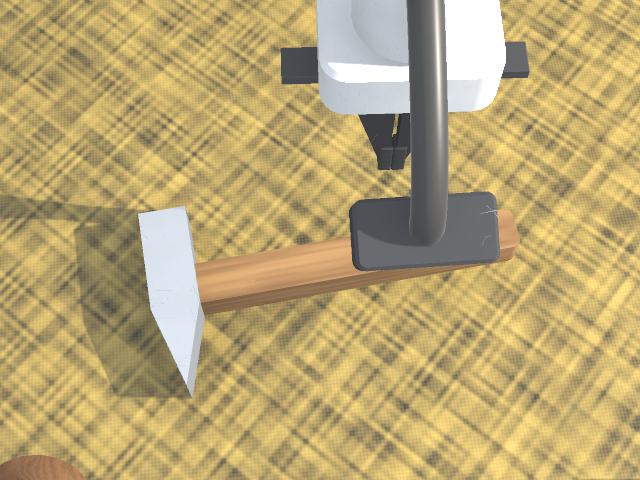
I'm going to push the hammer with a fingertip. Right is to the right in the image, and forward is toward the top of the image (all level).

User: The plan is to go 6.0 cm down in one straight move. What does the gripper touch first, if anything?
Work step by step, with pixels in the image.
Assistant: Path of the gripper's tip: (390, 162) to (383, 212)
Height above the table: 9.2 cm to 3.2 cm
Nothing is in the way.
Answer: Nothing
